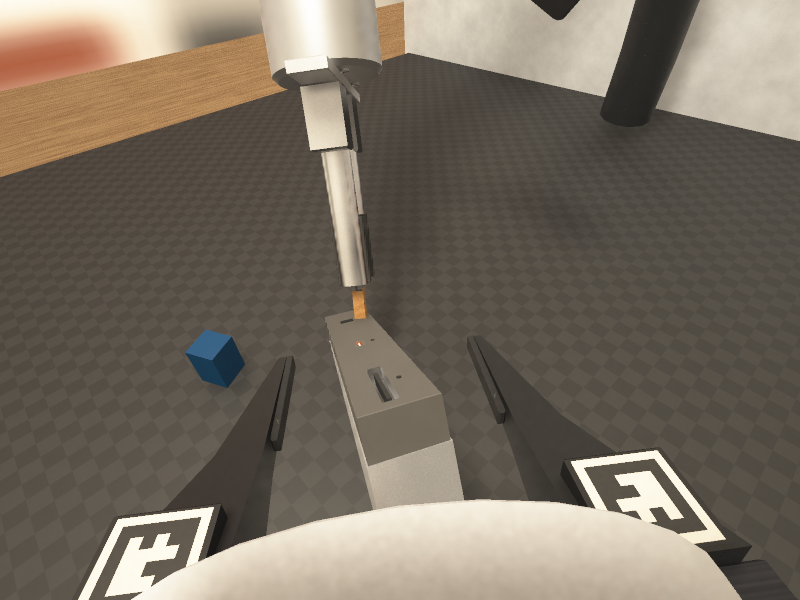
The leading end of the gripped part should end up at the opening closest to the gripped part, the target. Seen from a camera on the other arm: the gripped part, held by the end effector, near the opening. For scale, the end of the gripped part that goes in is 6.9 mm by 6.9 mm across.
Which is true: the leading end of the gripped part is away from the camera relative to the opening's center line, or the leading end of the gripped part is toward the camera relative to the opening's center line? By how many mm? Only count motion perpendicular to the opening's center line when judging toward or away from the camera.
Hard to tell from this view: probably between 11.0 mm toward and 2.0 mm away. A closer look or another angle would help.

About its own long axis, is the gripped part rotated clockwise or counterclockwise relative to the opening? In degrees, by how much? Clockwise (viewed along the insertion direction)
Can't tell exactly from this view: probably between 47 degrees clockwise and 4 degrees clockwise. A closer look or another angle would help.

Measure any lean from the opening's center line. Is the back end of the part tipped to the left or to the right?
right

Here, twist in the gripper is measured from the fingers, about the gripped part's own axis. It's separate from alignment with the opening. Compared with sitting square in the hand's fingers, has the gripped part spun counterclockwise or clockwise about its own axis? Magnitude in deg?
Unclear from this view: somewhere between 10 degrees clockwise and 33 degrees counterclockwise. A closer look or another angle would help.
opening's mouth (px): (346, 321)
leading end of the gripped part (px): (361, 317)
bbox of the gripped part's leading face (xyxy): [354, 315, 367, 319]
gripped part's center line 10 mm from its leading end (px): (359, 302)
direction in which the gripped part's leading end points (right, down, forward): [0.08, 0.98, 0.20]
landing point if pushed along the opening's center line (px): (361, 318)
